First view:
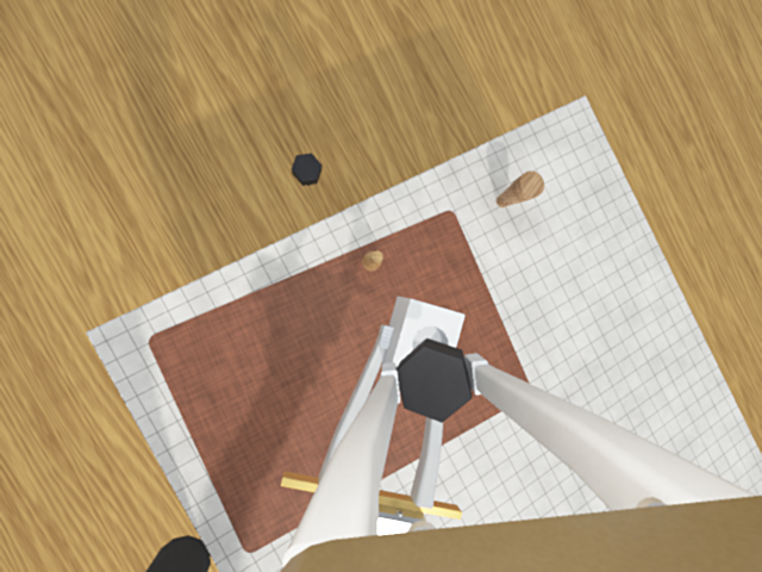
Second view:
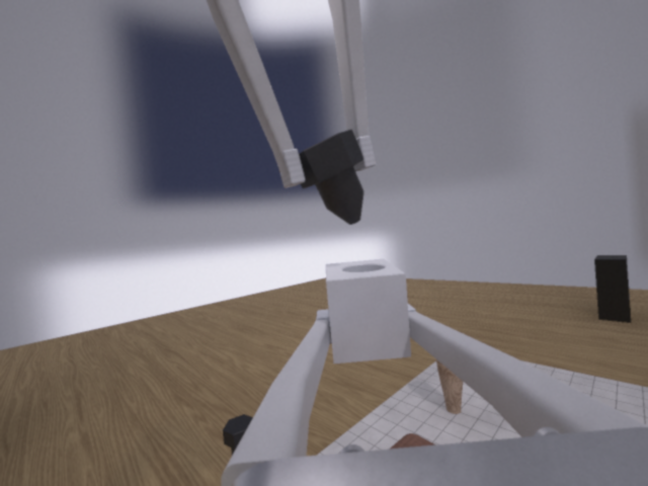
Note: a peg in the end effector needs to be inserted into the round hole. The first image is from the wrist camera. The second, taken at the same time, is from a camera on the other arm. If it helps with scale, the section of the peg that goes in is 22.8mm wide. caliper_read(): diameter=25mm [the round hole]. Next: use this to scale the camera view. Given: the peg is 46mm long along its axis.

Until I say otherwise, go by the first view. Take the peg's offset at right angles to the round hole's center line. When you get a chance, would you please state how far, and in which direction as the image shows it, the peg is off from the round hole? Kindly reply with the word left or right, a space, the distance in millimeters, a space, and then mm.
left 3.7 mm

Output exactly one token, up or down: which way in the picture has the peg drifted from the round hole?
down

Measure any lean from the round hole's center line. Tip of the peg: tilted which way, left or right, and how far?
22° to the right

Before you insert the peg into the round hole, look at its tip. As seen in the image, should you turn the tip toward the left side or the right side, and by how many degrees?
The left side, 22 degrees

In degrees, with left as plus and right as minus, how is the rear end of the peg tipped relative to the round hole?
+22°

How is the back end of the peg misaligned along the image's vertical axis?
Tilted down
